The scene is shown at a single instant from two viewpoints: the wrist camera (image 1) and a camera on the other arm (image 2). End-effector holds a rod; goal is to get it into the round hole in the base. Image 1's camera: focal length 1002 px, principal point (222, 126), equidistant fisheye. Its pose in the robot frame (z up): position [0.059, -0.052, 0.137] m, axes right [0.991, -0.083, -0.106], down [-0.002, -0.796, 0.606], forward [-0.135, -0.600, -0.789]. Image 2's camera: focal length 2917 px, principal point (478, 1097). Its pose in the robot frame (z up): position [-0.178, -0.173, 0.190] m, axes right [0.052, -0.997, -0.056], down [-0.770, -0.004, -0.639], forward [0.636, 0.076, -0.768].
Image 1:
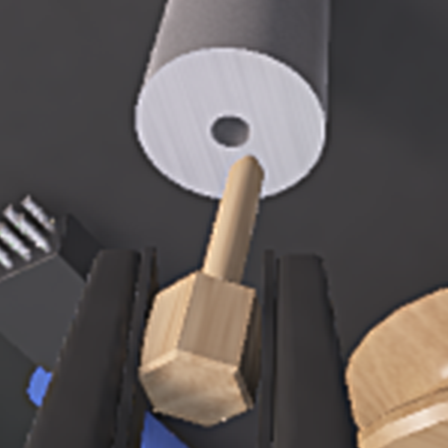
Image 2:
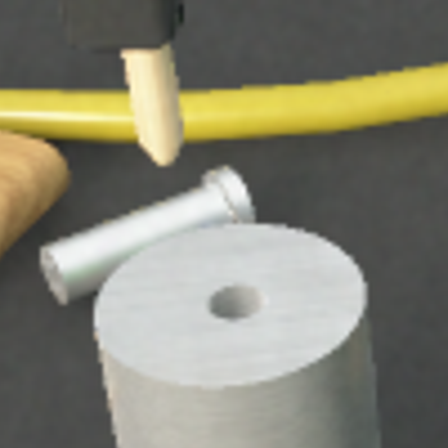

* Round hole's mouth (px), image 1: (230, 131)
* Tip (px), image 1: (250, 159)
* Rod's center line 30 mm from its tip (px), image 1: (201, 359)
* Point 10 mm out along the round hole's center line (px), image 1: (222, 181)
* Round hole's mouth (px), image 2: (236, 302)
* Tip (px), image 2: (165, 158)
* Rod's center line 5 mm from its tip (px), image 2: (157, 110)
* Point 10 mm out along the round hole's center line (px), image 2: (223, 205)
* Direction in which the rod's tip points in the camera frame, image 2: [0.05, 0.58, 0.81]
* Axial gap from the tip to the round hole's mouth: 12.2 mm
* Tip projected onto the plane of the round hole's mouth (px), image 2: (183, 277)
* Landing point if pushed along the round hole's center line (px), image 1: (258, 98)
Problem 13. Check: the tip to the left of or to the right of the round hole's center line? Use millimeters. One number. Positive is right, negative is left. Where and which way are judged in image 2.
-4.4
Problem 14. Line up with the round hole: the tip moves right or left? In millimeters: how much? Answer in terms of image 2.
Right, 4.4 mm
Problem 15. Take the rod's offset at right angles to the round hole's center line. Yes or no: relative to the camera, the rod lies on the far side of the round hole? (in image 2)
Yes
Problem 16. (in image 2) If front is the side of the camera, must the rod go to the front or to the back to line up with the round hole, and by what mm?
To the front, 4.9 mm.
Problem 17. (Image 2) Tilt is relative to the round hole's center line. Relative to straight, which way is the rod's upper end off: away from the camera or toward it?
Its upper end is off toward the camera.
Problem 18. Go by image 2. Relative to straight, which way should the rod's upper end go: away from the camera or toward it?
Its upper end should go away from the camera.
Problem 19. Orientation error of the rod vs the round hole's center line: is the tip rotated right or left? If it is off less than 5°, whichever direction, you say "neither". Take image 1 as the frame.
neither
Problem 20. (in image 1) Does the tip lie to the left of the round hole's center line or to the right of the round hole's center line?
Right
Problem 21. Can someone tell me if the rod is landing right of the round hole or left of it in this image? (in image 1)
It's landing right of it.
